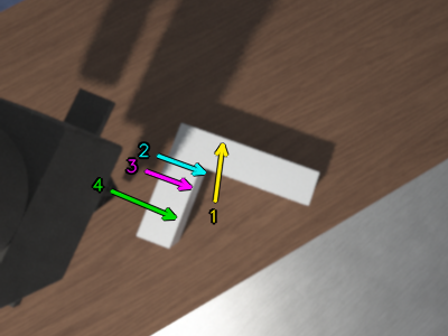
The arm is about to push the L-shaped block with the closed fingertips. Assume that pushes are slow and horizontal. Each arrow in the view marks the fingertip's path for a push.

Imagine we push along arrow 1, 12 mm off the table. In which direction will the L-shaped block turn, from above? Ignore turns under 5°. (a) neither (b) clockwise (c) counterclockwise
a
